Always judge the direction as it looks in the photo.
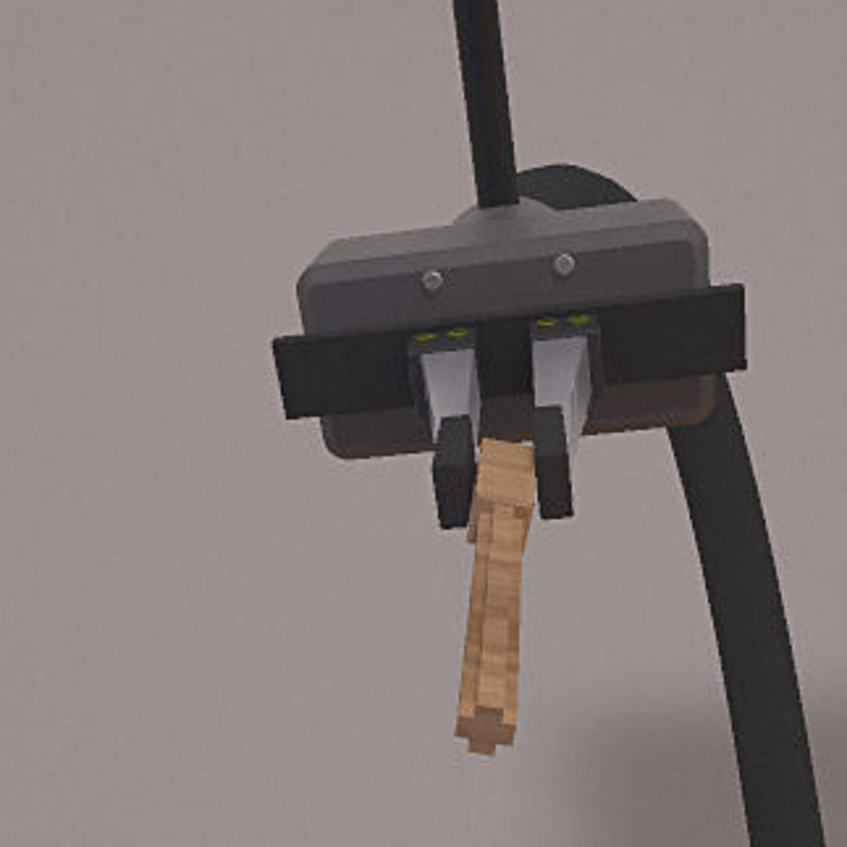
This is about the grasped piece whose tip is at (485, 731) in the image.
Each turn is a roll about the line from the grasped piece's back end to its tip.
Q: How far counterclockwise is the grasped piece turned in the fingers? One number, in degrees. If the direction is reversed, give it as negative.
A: -17
